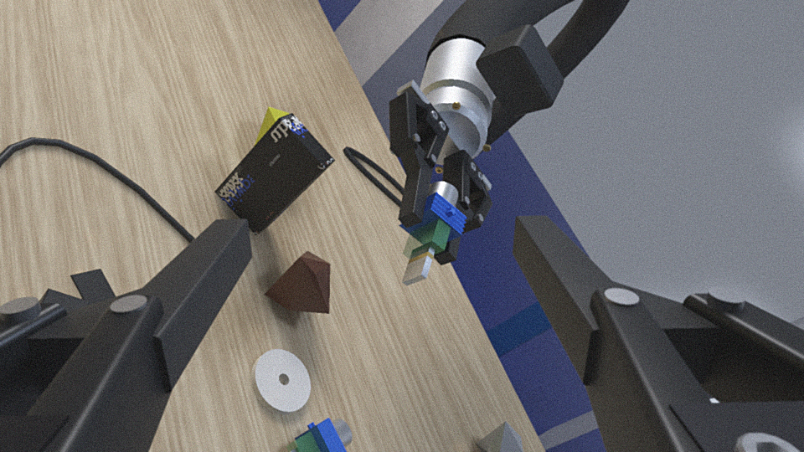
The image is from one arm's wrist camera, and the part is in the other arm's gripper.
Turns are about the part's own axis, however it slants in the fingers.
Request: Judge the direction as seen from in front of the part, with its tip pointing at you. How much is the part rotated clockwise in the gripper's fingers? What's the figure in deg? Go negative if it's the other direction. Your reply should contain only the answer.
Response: -10

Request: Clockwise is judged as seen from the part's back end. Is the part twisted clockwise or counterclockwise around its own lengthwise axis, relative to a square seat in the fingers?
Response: clockwise

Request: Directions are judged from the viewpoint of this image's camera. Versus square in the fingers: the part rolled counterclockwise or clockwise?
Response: counterclockwise
